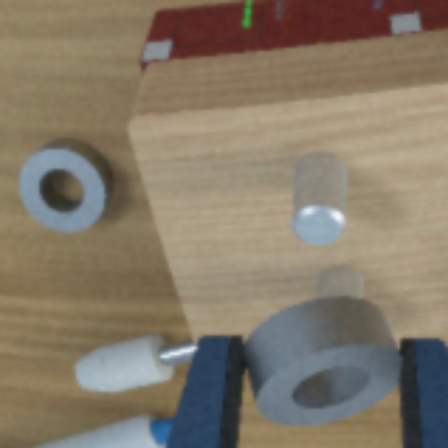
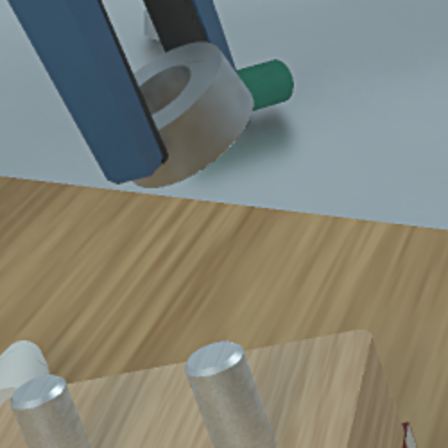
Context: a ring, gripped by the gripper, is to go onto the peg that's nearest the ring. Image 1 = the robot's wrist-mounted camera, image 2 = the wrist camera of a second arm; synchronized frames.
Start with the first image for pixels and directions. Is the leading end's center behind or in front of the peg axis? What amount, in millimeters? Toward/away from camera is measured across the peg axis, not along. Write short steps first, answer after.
The first image: leading end at (314, 338), peg at (318, 228)
The second image: leading end at (191, 137), peg at (211, 355)
Let g be the gap along the axis, d the offset away from the first image's camera, and s the offset to the right in the first image
s ≈ -0.3 mm
In the first image it looks 16.7 mm out along the axis: 0.67 g + 0.75 d = 16.7
In the second image it looks 8.2 mm across the axis (right is positive): -0.86 d - 0.52 s = 8.2
Solving: g = 35.4 mm, d = -9.4 mm
Answer: in front, 9.4 mm
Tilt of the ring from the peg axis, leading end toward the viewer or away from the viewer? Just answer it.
toward
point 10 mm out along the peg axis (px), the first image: (317, 266)
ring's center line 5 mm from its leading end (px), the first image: (323, 365)
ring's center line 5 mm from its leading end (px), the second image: (172, 112)
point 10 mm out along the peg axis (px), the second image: (191, 298)
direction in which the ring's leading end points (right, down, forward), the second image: [0.55, 0.73, 0.40]
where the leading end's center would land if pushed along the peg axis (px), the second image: (267, 348)
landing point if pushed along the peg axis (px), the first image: (317, 189)
